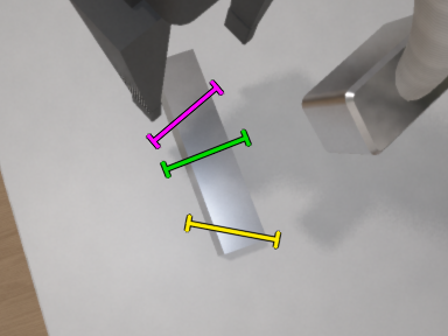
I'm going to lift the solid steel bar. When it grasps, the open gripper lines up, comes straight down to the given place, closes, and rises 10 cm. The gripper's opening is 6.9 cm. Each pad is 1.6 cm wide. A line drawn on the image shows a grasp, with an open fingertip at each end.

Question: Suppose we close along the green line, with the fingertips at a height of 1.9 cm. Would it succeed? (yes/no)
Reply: yes
